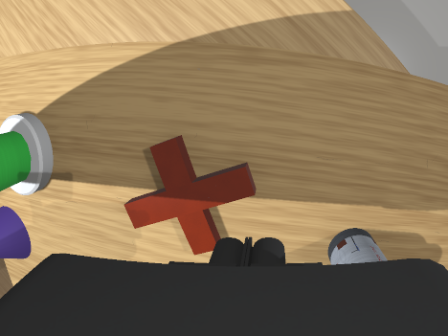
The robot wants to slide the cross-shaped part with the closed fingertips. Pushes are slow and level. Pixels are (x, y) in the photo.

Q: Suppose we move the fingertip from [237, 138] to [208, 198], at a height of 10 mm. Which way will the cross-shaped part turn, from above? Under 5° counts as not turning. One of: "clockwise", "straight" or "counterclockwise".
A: clockwise
